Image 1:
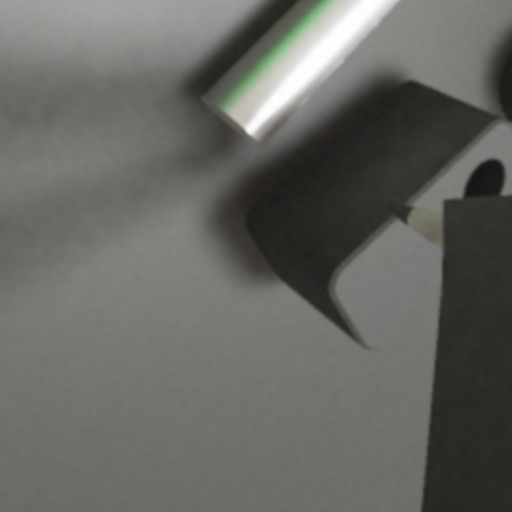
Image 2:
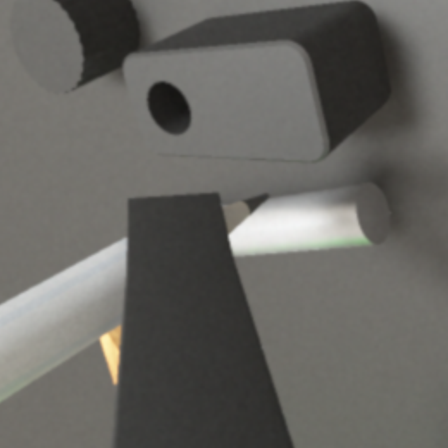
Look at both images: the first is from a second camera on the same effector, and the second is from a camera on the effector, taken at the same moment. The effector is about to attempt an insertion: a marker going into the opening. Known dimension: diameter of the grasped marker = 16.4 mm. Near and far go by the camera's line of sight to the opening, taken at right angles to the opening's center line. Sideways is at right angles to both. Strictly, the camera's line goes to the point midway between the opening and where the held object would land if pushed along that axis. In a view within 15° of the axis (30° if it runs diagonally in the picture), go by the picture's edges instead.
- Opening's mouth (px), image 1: (484, 186)
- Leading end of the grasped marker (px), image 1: (383, 204)
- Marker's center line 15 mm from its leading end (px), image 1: (431, 224)
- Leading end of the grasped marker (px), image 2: (267, 195)
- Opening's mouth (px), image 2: (168, 108)
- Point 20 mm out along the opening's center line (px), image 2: (123, 135)
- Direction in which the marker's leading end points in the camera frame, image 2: [0.72, -0.27, 0.64]
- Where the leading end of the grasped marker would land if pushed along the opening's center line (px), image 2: (272, 191)
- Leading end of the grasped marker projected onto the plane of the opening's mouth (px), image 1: (376, 200)
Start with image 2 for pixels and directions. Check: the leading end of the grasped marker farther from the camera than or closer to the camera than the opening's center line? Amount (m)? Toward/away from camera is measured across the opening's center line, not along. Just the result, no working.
Closer, 0.0154 m
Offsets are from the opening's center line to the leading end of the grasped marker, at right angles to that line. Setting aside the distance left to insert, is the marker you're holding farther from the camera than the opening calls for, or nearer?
Nearer
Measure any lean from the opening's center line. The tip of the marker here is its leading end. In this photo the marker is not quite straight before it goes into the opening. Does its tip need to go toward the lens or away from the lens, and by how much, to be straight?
Away from the lens, 6°
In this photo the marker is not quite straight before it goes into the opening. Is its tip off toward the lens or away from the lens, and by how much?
Toward the lens, 6°
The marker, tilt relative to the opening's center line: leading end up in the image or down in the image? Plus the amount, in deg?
Down, 7 degrees
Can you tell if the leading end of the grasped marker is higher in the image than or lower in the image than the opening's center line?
Lower
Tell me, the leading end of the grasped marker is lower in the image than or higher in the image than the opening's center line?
Lower
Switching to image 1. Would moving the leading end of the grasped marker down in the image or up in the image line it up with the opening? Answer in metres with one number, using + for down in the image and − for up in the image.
-0.0168
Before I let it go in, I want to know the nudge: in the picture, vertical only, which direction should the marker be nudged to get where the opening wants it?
Up
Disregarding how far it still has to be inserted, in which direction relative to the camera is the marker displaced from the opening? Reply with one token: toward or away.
toward
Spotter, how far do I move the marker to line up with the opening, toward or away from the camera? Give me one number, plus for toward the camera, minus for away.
-36.3 mm
